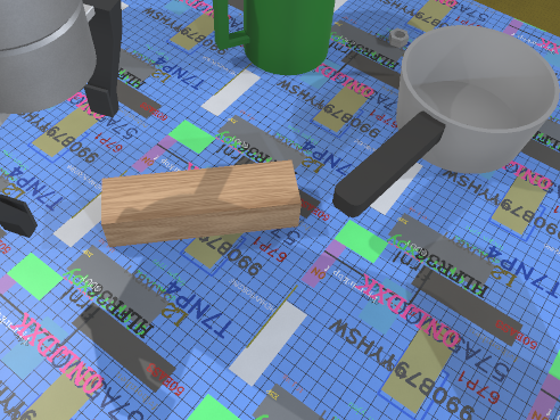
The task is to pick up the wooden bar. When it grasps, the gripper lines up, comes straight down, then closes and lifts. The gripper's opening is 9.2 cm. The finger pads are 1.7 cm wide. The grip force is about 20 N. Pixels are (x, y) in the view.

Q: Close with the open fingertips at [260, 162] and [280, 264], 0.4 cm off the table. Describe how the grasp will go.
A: It's held firmly, and lifts cleanly.
